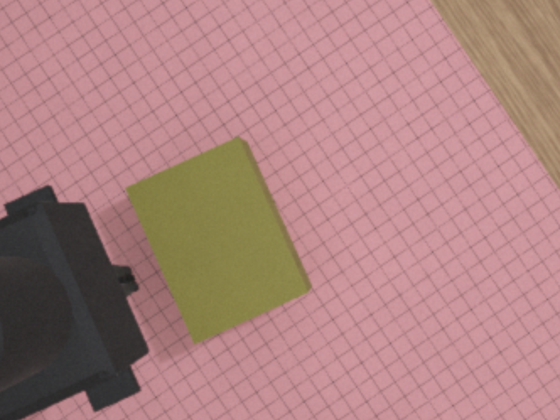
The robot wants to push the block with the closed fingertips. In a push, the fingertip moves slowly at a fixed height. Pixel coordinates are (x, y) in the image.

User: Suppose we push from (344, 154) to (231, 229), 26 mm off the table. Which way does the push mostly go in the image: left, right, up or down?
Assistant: left

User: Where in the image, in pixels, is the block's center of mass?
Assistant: (222, 238)

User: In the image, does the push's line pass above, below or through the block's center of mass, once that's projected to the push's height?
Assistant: Through it

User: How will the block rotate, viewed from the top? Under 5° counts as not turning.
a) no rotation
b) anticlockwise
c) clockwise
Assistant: a
